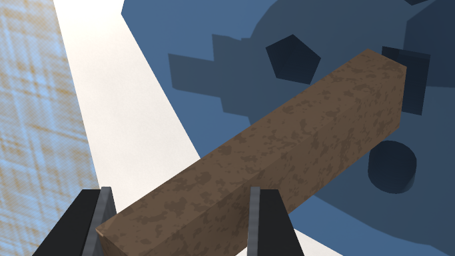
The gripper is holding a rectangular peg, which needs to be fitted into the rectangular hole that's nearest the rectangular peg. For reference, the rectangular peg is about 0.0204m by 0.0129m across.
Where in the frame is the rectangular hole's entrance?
(402, 81)
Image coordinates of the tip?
(383, 88)
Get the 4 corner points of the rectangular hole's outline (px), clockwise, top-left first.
(382, 46), (430, 54), (421, 115), (376, 106)
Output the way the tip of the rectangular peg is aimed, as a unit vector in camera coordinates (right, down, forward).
[0.69, -0.50, 0.53]
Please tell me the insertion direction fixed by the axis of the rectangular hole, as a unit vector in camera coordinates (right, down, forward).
[0.33, -0.63, 0.70]
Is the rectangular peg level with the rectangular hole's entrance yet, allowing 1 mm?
no
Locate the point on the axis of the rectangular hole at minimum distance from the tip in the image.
(393, 103)
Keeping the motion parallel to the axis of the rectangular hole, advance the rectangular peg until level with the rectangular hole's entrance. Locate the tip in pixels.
(392, 67)
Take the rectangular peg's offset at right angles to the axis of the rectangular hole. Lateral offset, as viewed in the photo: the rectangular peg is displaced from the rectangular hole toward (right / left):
Left
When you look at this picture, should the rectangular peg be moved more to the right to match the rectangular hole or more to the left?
right
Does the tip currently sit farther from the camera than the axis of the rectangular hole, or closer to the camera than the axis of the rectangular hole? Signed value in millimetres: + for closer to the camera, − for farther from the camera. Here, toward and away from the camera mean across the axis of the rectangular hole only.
3
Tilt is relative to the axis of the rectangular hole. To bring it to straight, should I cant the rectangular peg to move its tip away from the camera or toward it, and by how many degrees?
Tip away from the camera, 7°
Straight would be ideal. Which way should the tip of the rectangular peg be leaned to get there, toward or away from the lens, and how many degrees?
Away from the lens, 7°
